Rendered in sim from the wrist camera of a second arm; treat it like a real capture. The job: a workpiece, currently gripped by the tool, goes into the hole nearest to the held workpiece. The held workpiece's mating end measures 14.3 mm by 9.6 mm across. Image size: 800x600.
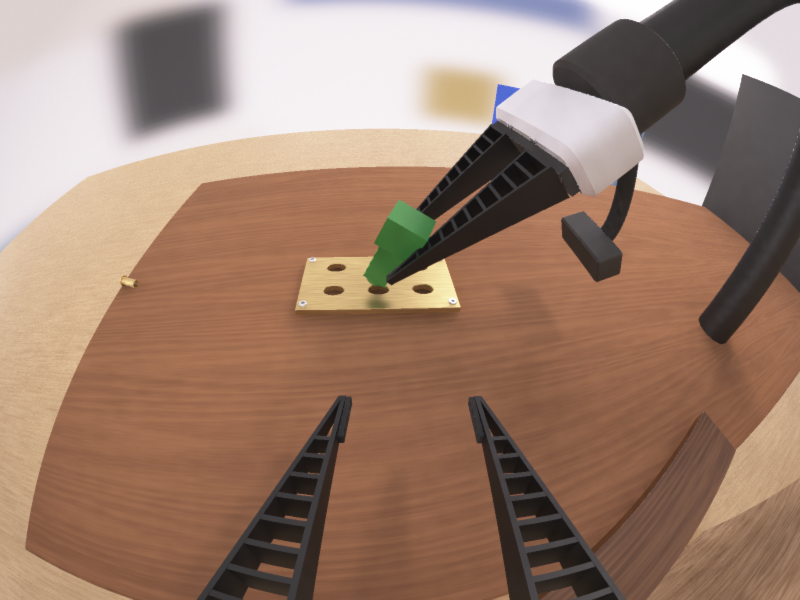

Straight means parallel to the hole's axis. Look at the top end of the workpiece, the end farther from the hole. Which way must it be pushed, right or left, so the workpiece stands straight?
Left
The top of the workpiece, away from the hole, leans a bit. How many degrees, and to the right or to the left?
17° to the right
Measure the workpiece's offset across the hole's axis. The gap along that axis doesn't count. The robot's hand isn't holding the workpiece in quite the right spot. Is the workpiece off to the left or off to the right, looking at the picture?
It's off to the left.
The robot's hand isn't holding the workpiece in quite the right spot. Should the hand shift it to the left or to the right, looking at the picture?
It should shift it to the right.
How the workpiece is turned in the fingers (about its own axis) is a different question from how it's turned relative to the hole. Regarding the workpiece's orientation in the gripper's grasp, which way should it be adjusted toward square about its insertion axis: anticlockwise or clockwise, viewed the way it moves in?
Anticlockwise
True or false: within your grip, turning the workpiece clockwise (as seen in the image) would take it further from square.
True
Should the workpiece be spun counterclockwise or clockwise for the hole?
Counterclockwise
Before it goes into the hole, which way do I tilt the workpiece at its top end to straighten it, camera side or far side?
Far side
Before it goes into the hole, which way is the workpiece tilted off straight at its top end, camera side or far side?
Camera side
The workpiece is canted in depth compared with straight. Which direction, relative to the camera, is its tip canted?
Away from the camera
